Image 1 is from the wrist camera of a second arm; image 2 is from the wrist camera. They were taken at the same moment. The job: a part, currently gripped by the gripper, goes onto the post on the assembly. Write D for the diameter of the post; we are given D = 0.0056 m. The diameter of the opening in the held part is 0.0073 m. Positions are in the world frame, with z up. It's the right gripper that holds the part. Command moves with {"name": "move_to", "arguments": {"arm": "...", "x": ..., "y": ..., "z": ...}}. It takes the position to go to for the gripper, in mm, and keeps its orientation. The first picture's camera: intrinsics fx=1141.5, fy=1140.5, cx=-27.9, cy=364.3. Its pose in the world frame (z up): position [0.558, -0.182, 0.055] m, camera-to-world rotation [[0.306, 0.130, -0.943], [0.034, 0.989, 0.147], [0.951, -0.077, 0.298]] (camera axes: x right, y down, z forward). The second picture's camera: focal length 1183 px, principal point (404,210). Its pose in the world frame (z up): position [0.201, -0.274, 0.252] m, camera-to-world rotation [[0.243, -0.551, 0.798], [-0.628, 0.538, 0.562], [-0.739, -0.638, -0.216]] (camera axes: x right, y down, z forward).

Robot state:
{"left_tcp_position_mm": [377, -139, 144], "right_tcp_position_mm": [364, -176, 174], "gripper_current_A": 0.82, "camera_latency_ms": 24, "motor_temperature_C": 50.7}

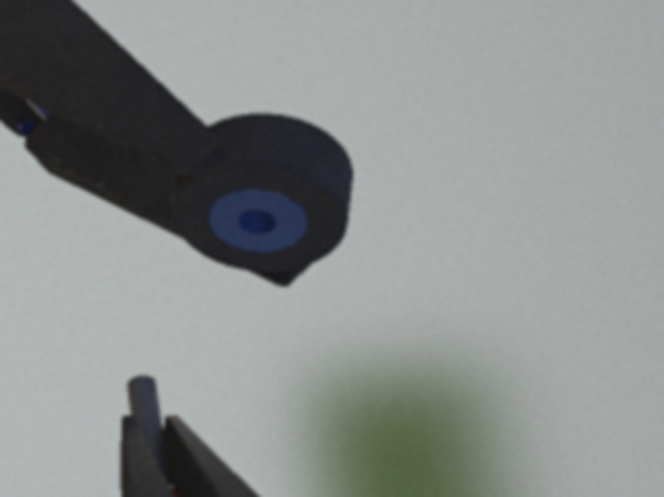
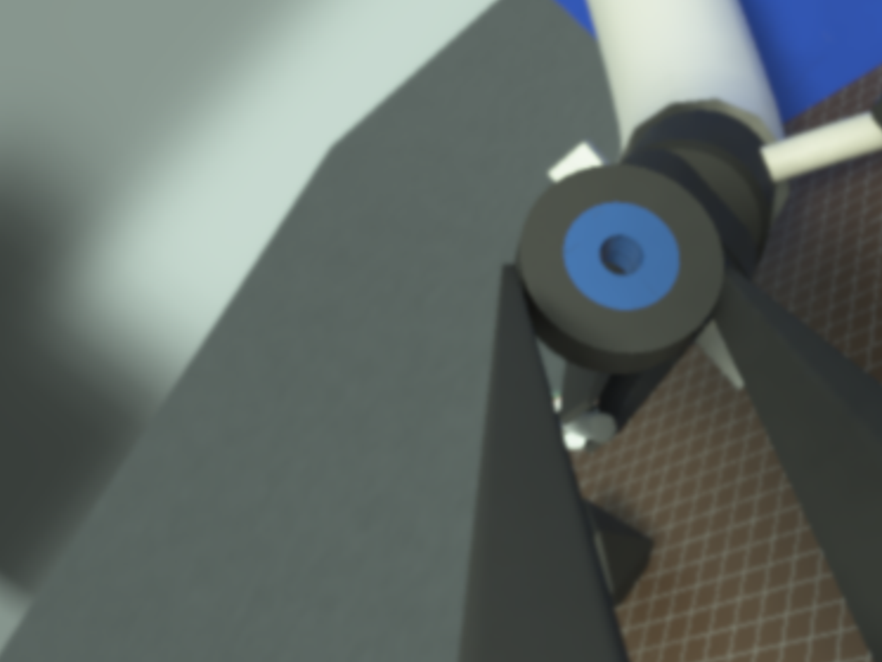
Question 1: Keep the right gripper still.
{"name": "move_to", "arguments": {"arm": "right", "x": 364, "y": -176, "z": 174}}

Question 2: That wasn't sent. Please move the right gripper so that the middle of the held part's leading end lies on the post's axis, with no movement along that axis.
{"name": "move_to", "arguments": {"arm": "right", "x": 348, "y": -167, "z": 154}}
